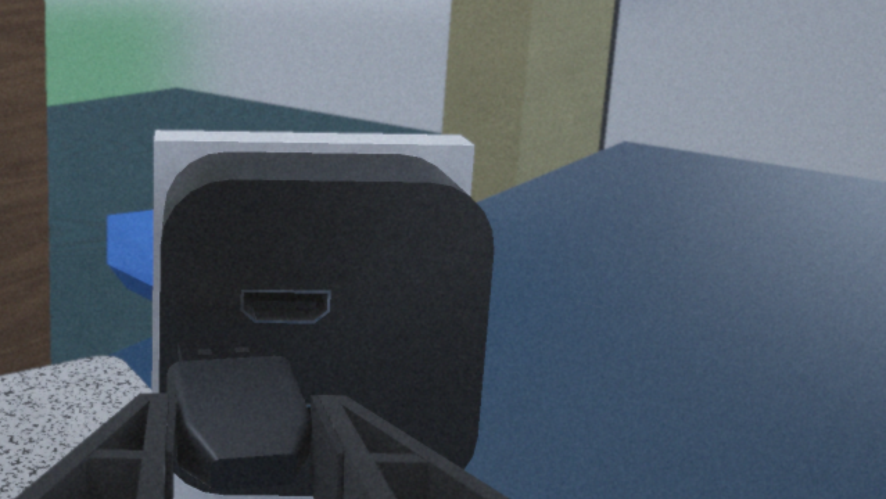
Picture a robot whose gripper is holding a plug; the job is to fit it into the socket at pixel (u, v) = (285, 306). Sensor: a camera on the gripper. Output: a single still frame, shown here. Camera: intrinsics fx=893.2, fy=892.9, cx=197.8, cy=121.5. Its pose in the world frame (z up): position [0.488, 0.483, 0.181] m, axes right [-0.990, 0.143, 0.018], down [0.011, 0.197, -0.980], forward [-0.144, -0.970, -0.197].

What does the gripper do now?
Tilt the plug's rear end 6 degrees left and 10 degrees toward the camera, pivoting on its tip. Move the plug 12.5 mm right and 2.2 mm toward the camera. Then guide it straight in.

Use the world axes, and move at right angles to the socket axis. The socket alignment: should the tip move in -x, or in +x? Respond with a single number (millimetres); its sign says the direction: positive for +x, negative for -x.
-11.7

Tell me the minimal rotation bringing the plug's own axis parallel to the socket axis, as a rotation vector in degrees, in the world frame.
[9, -1, -8]

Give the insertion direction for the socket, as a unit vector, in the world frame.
[-0.13, -0.99, 0.00]

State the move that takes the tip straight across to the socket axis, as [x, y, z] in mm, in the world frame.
[-11.7, 1.6, 4.4]

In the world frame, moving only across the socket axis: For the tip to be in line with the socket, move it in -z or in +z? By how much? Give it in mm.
+z, 4.4 mm

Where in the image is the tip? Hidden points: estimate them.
[218, 347]

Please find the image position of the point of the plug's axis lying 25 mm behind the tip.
[247, 449]

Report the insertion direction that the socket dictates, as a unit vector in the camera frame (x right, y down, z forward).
[-0.01, -0.20, 0.98]

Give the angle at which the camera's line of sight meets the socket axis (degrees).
24 degrees

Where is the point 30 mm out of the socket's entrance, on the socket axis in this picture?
[307, 390]

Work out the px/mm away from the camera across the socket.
5.3

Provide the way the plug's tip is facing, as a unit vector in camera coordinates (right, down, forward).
[-0.14, -0.35, 0.93]

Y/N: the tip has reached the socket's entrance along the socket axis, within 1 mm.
No

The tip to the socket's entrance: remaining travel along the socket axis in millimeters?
7.1 mm

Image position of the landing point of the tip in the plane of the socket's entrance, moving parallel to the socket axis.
[217, 329]

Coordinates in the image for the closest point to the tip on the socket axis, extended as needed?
[289, 323]

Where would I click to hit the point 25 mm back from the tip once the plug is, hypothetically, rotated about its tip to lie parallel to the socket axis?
[224, 425]
